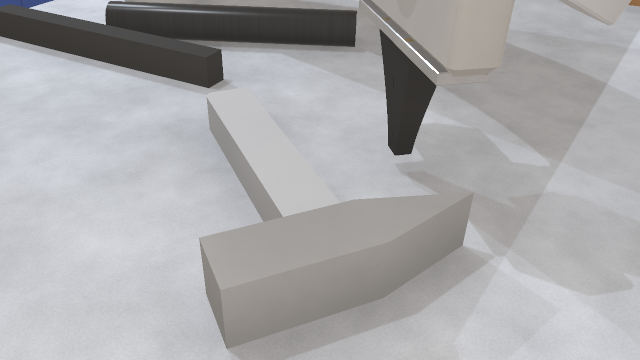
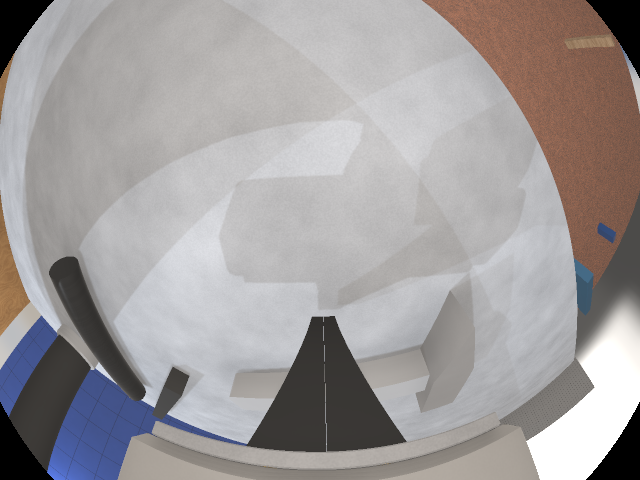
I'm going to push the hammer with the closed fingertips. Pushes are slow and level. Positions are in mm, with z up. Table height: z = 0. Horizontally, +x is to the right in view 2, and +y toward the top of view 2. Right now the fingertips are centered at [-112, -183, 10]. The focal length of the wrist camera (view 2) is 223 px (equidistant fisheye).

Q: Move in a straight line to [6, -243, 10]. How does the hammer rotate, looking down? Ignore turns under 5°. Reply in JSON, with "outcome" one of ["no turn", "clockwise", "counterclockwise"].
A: {"outcome": "clockwise"}

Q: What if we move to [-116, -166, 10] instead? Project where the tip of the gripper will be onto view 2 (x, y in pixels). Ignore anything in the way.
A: [313, 297]
